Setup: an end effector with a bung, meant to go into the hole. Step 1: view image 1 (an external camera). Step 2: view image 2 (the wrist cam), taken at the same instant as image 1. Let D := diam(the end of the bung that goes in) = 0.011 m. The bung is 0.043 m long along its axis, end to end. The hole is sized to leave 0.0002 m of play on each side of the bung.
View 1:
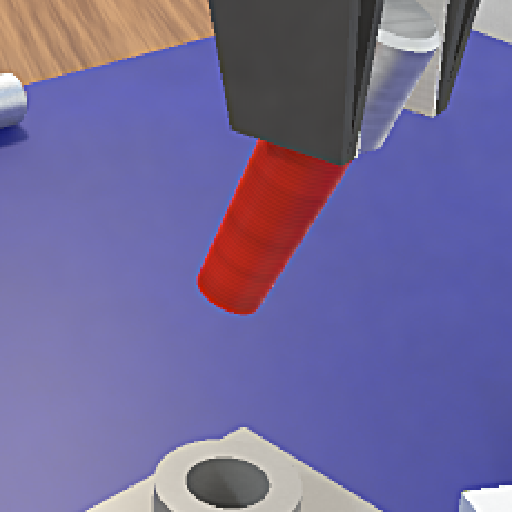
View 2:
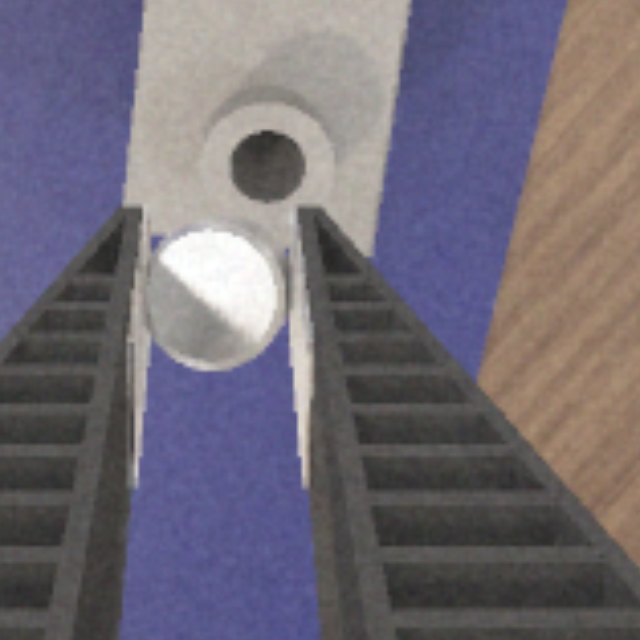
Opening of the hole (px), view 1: (227, 482)
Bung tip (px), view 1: (228, 291)
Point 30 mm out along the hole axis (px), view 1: (243, 288)
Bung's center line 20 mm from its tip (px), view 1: (294, 168)
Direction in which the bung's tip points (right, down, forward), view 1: [-0.36, 0.74, 0.57]
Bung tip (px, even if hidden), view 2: (251, 267)
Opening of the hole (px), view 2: (267, 167)
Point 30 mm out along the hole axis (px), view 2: (274, 246)
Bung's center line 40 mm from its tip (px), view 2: (214, 293)
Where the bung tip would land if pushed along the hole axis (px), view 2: (248, 194)
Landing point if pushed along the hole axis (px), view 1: (215, 460)

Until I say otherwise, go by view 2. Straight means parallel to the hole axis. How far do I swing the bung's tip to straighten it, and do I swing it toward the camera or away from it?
20°, toward the camera

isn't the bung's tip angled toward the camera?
no

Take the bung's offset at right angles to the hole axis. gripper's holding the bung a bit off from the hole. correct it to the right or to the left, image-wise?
to the right

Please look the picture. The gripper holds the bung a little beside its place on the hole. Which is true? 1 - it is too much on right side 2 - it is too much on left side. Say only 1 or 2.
2

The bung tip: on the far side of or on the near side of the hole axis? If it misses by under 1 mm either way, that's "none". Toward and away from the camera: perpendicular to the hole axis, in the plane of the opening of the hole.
Far side

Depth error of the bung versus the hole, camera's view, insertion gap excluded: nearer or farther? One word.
farther

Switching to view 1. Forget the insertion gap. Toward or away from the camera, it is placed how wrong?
Too far away from the camera

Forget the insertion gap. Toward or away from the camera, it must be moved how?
Toward the camera
